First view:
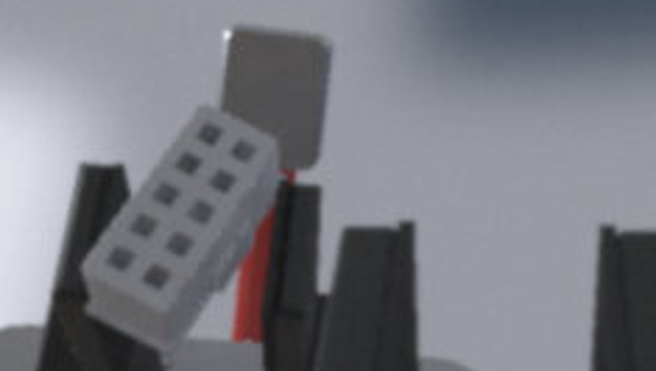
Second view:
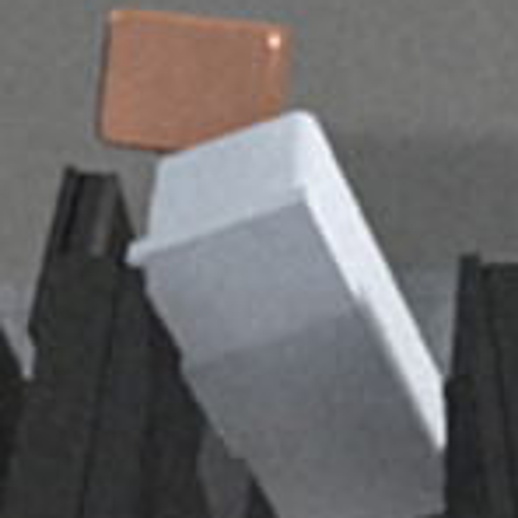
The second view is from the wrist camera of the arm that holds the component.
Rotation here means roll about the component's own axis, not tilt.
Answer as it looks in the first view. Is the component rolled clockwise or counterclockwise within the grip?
clockwise
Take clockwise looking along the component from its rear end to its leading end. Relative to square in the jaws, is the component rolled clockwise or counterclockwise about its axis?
counterclockwise
